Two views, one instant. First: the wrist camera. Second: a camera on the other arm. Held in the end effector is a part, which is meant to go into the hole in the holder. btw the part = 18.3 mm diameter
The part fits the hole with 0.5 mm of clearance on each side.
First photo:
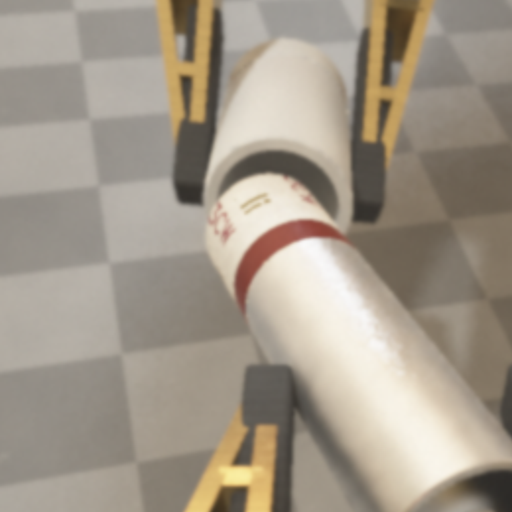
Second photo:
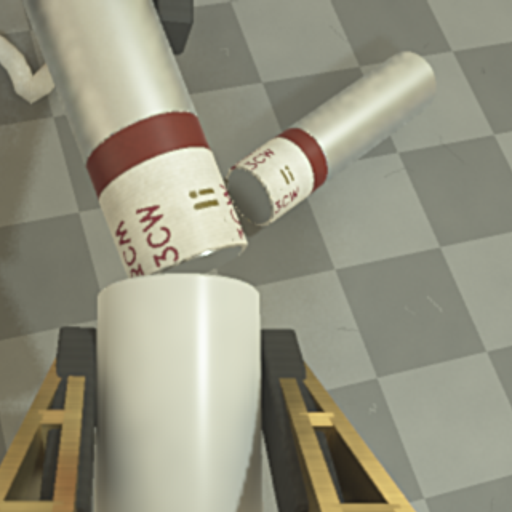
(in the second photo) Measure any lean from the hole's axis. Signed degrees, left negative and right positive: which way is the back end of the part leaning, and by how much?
-20.8°
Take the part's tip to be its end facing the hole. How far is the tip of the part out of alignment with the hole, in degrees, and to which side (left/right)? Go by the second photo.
20.8 degrees, right
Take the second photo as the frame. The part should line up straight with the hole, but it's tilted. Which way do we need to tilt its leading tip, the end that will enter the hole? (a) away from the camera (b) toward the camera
b
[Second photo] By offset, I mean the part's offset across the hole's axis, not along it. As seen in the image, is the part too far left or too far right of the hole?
Too far right
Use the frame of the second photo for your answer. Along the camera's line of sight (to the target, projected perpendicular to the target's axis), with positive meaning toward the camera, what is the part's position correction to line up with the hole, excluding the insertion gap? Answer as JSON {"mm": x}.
{"mm": 2}
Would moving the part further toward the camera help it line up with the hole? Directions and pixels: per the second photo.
Yes
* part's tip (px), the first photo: (263, 230)
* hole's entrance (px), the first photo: (278, 208)
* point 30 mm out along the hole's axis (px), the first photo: (268, 323)
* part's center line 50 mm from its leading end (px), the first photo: (402, 435)
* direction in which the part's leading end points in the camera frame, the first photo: [-0.39, -0.63, 0.67]
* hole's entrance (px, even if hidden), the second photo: (177, 296)
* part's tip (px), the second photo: (190, 270)
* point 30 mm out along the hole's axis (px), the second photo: (177, 103)
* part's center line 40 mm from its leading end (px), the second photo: (96, 27)
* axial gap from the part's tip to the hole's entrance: 4 mm
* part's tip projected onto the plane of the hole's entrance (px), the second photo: (190, 299)
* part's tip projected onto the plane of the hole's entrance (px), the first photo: (264, 215)
